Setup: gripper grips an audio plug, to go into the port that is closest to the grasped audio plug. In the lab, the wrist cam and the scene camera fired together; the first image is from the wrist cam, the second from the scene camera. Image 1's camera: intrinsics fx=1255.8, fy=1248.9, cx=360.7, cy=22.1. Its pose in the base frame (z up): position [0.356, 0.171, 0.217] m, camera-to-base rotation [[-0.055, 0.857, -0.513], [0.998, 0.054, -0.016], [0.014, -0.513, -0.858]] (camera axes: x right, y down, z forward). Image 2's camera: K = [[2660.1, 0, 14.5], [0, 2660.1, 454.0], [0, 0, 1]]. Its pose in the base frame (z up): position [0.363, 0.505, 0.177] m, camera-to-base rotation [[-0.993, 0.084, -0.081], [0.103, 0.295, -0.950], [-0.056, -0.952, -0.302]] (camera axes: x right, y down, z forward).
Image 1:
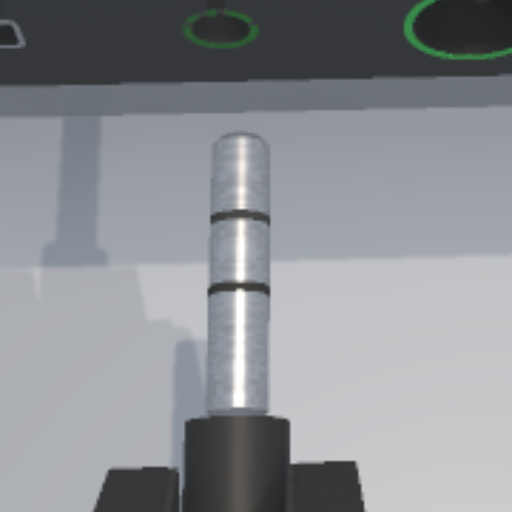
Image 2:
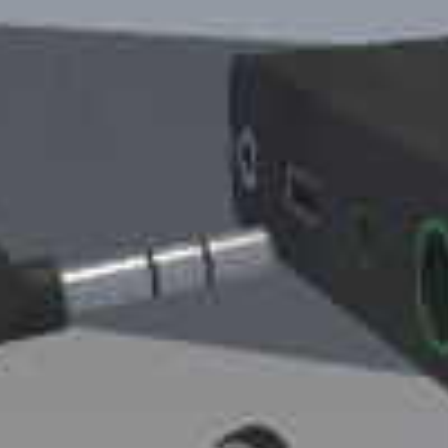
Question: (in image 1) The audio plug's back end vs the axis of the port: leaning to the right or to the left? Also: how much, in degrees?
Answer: 0°

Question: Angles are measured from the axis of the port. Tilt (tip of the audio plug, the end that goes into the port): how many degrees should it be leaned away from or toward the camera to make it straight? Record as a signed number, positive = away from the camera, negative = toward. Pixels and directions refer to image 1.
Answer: 6°

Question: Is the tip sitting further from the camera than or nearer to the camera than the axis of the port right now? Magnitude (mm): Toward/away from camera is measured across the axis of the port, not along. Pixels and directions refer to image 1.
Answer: nearer, 1 mm

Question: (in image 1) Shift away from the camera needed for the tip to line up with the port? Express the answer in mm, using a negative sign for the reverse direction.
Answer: 1
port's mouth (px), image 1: (220, 29)
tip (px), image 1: (241, 138)
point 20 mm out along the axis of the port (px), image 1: (216, 188)
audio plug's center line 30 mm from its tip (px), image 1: (237, 421)
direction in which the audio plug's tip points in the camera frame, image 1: [-0.03, -0.91, 0.41]
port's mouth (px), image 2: (365, 238)
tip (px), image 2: (270, 247)
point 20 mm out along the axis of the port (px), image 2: (225, 252)
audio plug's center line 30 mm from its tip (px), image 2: (57, 293)
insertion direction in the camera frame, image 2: [0.98, -0.11, 0.16]
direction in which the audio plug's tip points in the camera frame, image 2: [0.97, -0.21, 0.13]
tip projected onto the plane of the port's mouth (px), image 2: (371, 237)
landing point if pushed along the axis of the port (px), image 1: (243, 26)
